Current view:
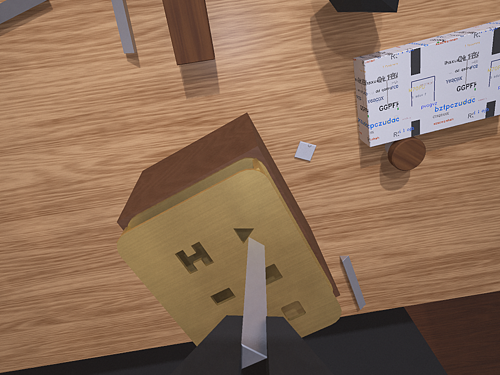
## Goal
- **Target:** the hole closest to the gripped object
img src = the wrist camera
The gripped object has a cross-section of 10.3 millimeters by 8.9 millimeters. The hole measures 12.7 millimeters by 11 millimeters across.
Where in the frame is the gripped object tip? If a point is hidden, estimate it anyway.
x=253, y=245
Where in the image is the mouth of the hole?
x=243, y=233
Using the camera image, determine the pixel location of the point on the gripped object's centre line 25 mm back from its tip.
x=253, y=268
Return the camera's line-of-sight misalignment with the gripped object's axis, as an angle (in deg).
27
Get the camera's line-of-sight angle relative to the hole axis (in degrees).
31
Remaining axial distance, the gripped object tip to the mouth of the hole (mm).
18 mm
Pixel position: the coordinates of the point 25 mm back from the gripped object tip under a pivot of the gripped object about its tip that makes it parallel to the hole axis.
x=256, y=272
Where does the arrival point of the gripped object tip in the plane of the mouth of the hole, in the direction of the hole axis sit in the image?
x=252, y=229
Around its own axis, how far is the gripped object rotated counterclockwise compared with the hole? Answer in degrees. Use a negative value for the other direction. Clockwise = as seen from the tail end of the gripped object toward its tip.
-29
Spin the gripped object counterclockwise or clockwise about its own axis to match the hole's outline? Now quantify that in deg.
29° counterclockwise
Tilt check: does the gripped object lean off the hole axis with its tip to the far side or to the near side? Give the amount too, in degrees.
6° to the far side
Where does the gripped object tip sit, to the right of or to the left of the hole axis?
right
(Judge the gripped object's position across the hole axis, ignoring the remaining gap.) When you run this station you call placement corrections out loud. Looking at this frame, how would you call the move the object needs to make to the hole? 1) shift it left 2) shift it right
1
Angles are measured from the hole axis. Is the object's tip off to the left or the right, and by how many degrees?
The right, 4°
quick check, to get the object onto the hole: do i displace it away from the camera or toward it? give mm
away from the camera, 3 mm
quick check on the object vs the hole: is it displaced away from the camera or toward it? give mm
toward the camera, 3 mm
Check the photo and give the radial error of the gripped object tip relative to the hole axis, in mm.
6
